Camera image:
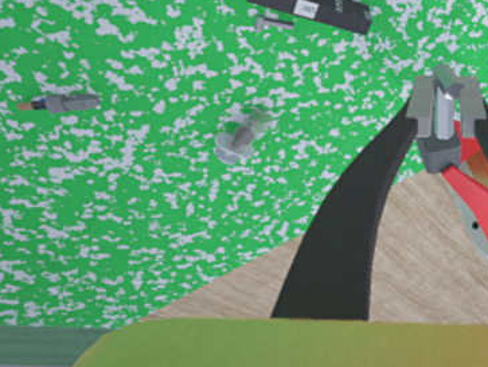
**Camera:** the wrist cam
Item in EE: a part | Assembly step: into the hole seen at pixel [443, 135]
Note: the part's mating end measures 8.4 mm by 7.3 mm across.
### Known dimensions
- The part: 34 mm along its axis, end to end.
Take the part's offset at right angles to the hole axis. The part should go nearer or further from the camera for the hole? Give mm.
Further, 27.8 mm.
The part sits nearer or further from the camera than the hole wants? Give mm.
Nearer, 27.8 mm.
